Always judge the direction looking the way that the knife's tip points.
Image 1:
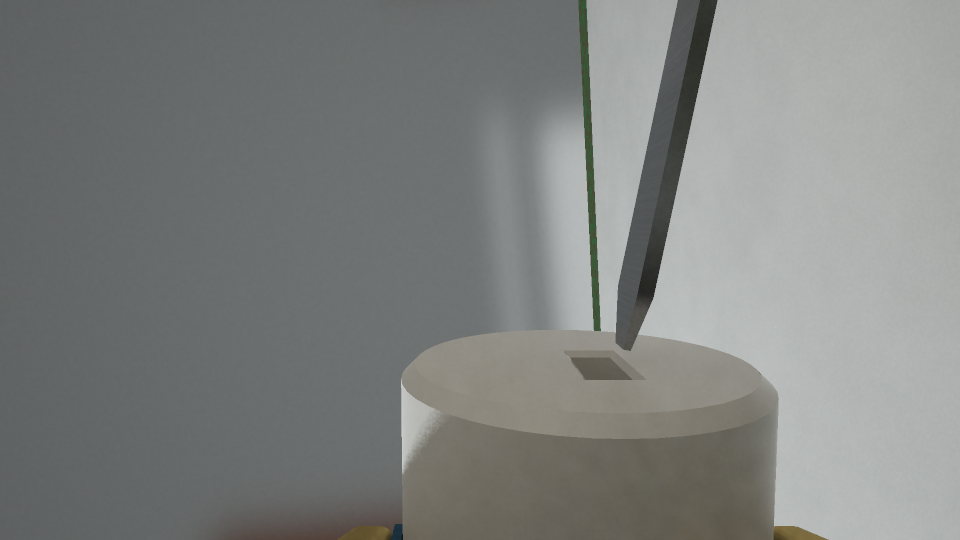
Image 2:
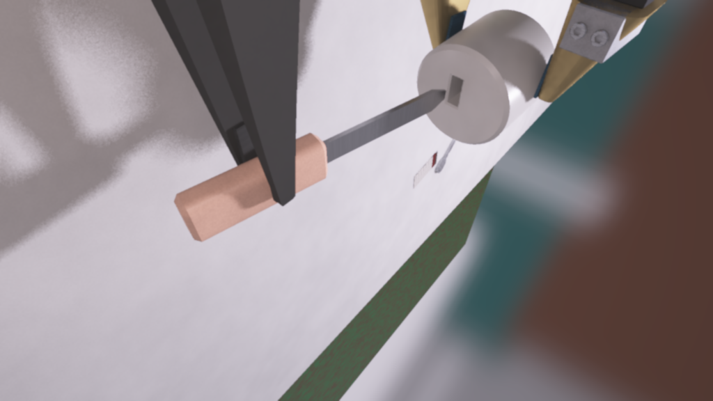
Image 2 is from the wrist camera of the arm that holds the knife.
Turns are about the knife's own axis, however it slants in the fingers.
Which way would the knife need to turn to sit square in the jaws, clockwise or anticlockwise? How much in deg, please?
Anticlockwise, 1°
